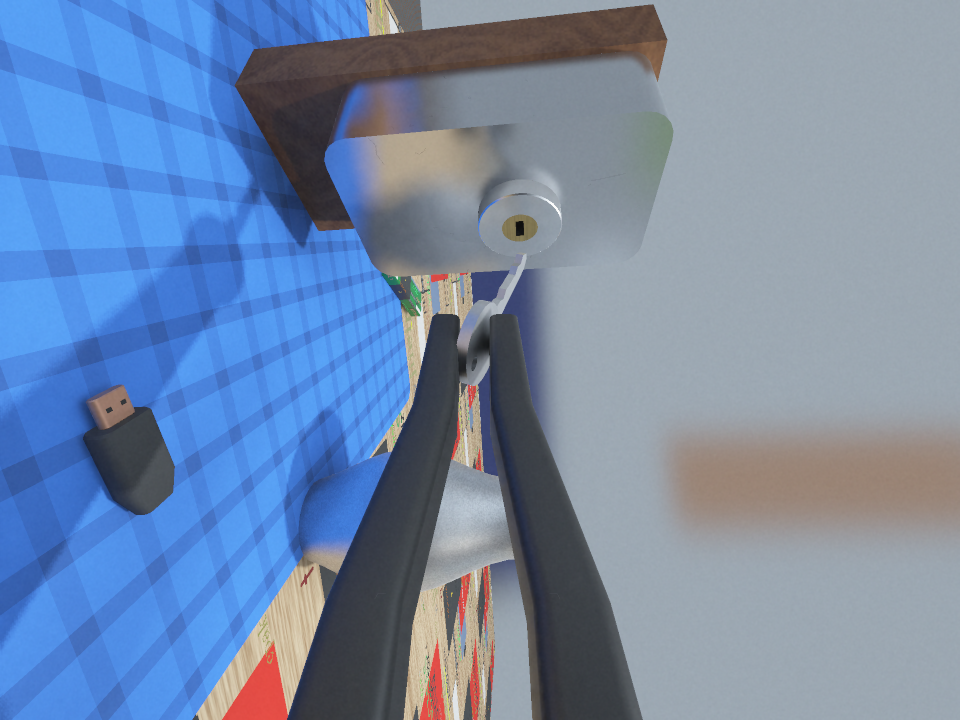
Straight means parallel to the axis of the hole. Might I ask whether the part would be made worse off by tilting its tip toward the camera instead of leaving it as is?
No
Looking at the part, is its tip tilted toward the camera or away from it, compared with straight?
away
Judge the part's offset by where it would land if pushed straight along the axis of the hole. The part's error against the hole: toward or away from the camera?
Away
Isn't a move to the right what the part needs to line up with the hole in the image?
No
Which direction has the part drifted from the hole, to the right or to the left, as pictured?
It has drifted to the right.
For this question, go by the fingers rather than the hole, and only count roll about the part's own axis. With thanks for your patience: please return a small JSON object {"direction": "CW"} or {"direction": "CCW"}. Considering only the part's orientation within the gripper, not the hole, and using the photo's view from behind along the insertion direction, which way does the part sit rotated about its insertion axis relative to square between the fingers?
{"direction": "CCW"}
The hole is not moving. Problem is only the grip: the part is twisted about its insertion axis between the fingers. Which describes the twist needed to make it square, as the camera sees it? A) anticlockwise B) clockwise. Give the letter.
B
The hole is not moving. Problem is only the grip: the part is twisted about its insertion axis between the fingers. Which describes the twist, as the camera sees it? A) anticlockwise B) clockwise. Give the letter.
A
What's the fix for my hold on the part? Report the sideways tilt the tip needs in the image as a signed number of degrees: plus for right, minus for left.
-21°
